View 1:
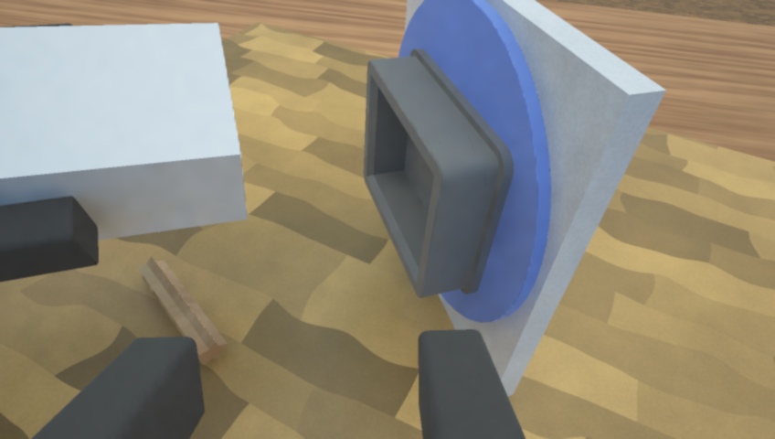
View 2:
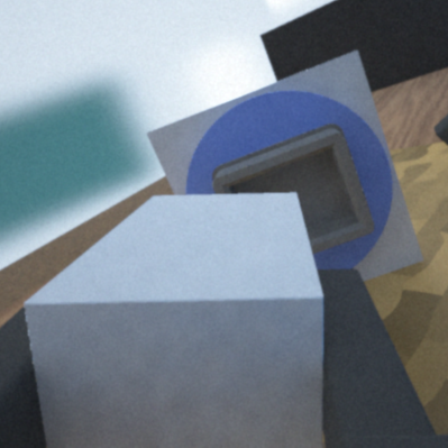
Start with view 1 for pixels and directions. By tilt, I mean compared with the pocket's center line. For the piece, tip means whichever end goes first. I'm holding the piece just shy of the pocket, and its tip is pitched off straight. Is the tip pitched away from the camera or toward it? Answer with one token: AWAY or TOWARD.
AWAY

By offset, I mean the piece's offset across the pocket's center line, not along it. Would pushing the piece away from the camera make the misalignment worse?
Yes

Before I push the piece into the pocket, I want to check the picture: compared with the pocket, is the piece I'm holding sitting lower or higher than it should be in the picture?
higher

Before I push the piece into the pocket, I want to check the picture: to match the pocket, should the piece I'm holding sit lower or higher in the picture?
lower

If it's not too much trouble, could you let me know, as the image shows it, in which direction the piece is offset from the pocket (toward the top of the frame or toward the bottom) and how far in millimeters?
Toward the top of the frame, 20.9 mm

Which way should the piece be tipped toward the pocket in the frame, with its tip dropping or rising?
rising

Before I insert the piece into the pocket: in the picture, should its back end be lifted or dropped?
Dropped
